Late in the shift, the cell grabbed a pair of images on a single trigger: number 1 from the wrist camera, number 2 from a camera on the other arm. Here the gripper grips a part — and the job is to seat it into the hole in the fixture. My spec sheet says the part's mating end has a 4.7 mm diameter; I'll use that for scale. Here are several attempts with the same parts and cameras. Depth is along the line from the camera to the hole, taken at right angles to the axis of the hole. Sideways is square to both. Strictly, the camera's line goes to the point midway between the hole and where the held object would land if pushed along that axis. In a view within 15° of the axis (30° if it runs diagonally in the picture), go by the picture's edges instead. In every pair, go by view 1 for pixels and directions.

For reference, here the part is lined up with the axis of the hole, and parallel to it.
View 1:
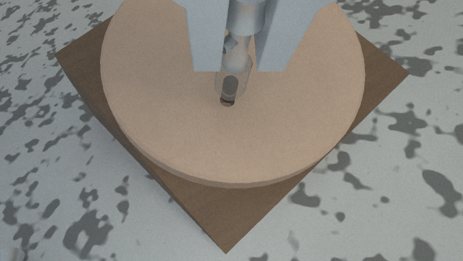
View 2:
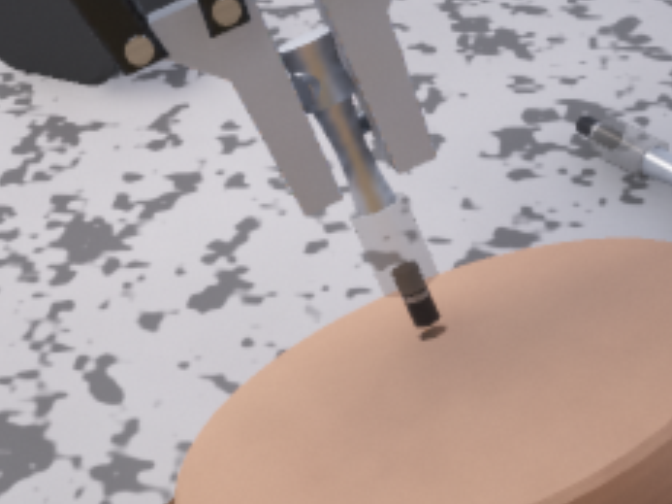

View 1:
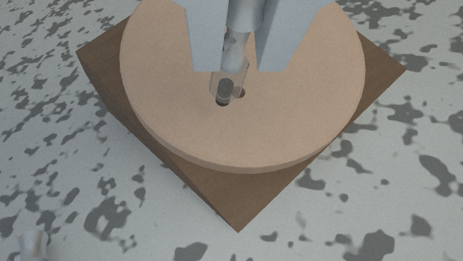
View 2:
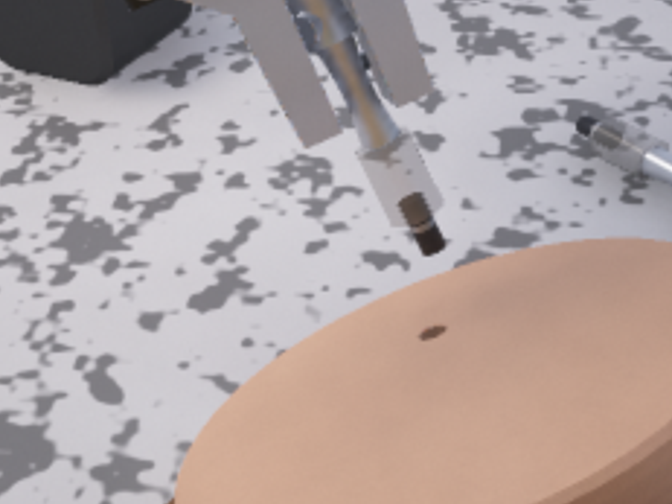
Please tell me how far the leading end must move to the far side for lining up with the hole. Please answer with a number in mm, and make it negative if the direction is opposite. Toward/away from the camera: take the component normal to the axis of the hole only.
10.0

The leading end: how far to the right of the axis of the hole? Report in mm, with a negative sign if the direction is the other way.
-4.8

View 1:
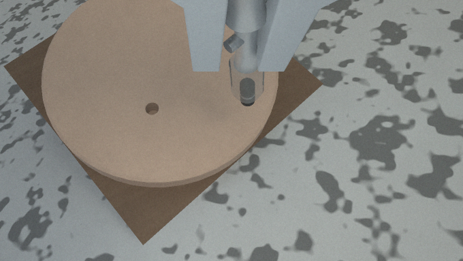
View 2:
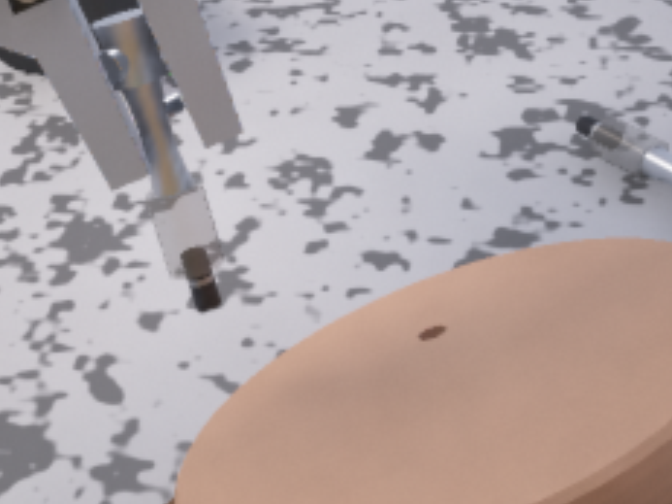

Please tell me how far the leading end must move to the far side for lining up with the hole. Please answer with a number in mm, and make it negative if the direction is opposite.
4.6

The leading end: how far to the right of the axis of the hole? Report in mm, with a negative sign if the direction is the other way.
33.5

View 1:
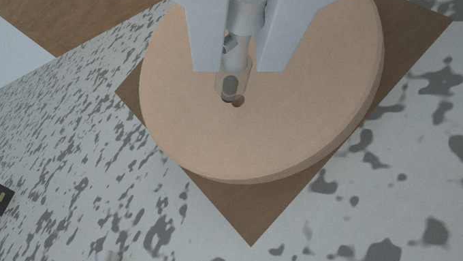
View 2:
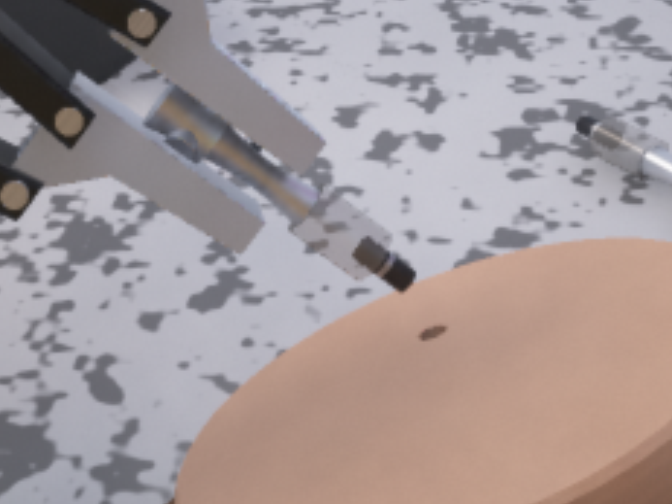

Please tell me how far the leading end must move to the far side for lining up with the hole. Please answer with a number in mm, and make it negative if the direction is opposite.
2.1

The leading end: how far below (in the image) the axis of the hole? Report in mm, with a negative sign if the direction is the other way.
1.4

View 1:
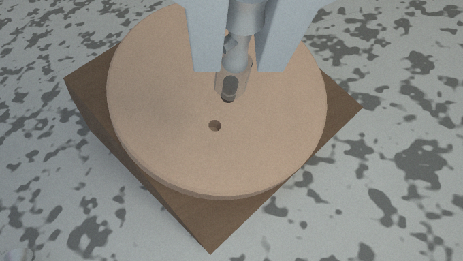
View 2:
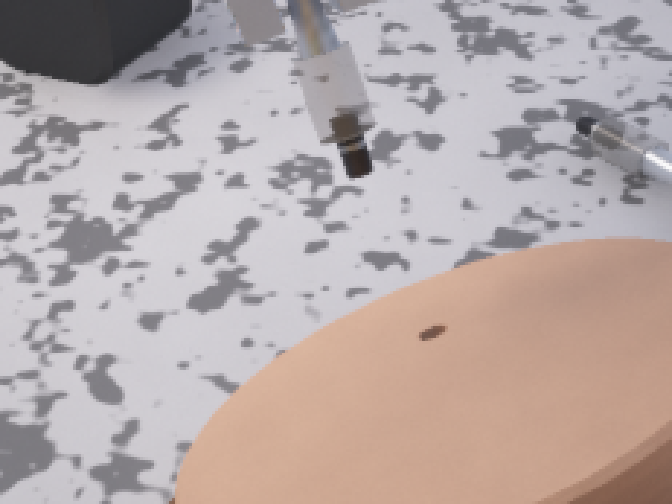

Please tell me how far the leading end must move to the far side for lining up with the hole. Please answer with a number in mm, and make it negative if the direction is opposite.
2.3

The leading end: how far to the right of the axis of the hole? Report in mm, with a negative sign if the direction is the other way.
0.8
